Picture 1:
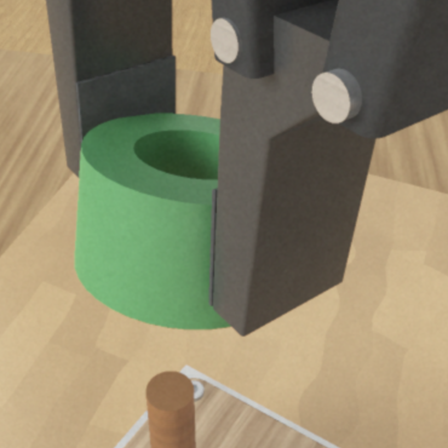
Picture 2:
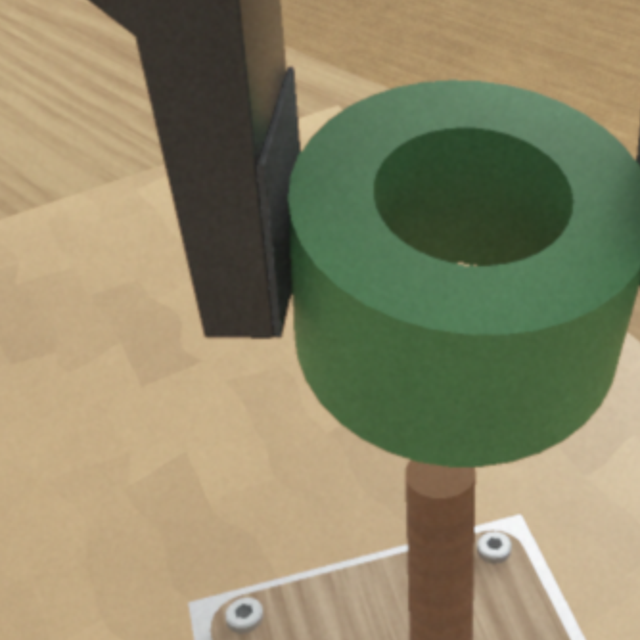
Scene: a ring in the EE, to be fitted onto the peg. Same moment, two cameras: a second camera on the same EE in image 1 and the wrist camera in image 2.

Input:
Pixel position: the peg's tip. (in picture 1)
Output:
[169, 390]

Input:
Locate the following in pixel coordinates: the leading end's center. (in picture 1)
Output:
[181, 265]

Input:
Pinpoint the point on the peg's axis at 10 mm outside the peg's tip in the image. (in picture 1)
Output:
[167, 353]

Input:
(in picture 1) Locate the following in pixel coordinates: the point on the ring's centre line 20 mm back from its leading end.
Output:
[195, 157]

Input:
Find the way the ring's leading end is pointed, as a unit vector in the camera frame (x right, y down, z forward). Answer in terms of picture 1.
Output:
[-0.12, 0.92, 0.38]

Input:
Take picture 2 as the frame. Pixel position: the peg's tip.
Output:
[440, 471]

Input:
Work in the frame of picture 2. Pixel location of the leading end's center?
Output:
[458, 328]

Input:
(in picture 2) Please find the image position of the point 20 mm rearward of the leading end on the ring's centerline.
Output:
[473, 197]

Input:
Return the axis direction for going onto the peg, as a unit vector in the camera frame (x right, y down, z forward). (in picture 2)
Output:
[-0.01, 0.87, 0.50]

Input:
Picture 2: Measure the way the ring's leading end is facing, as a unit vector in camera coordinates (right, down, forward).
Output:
[-0.09, 0.73, 0.68]

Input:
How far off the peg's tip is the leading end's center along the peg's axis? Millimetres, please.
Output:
26 mm

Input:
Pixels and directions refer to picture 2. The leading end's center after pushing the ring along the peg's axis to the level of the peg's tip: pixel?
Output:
[457, 502]

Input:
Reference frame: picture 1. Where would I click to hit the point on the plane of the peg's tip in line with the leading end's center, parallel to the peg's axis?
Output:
[185, 369]

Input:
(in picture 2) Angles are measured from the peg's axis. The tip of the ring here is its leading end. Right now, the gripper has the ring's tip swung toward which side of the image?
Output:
Left

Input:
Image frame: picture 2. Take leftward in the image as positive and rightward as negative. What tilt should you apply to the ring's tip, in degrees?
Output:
-3.9°

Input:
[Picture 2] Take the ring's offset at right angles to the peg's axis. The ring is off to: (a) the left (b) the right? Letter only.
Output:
b

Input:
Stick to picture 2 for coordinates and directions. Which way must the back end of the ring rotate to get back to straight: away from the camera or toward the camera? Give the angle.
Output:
Away from the camera, 13.0°

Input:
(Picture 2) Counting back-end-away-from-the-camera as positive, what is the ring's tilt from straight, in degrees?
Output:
-13.0 degrees

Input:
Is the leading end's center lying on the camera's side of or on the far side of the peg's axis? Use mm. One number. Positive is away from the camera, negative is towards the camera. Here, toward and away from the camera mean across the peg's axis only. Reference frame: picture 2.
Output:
-5

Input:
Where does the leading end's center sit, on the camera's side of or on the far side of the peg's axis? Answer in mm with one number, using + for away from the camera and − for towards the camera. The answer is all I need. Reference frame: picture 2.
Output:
-5

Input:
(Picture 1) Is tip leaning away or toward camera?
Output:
toward

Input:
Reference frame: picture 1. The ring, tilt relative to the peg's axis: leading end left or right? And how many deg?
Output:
left, 8.6°

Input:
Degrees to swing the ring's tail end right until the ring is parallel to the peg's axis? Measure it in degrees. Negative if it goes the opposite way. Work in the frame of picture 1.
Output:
-8.6
